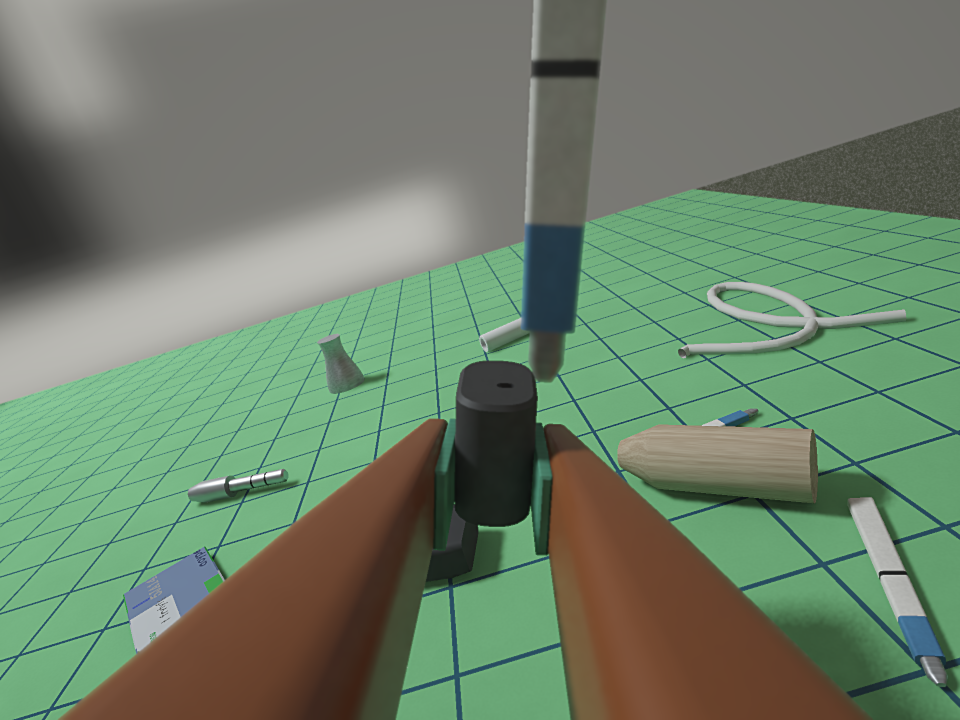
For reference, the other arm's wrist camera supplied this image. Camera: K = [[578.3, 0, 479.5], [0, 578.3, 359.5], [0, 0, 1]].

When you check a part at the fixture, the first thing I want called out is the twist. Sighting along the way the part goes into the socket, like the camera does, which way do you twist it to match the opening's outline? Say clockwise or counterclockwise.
counterclockwise

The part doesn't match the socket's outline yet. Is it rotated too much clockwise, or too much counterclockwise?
It's rotated too much clockwise.

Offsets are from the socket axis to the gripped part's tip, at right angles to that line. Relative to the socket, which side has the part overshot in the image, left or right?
Right

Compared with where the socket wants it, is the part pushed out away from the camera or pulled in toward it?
Pulled in

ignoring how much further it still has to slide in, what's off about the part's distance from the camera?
it's too close

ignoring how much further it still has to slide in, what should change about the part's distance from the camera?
make it farther
